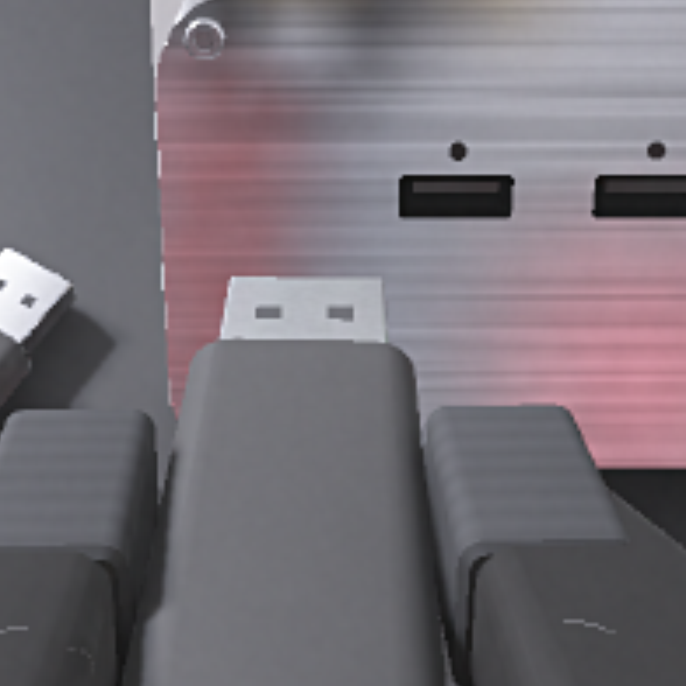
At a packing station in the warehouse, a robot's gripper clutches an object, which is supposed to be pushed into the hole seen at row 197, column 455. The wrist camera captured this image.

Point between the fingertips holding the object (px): (290, 471)
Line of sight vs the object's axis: 29 degrees
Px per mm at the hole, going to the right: 9.0
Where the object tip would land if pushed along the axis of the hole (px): (302, 145)
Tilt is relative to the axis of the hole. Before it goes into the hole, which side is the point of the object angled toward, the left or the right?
It's angled toward the right.
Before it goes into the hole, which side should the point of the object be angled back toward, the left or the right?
It should be angled back toward the left.
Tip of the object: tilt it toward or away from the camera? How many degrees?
Away, 3°
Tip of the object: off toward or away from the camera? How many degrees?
Toward, 3°
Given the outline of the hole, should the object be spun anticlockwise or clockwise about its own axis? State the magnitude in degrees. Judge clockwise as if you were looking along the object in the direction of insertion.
0 degrees
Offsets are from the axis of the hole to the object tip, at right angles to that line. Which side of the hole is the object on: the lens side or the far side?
the lens side
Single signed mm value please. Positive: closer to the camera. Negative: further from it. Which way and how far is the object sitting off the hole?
9.6
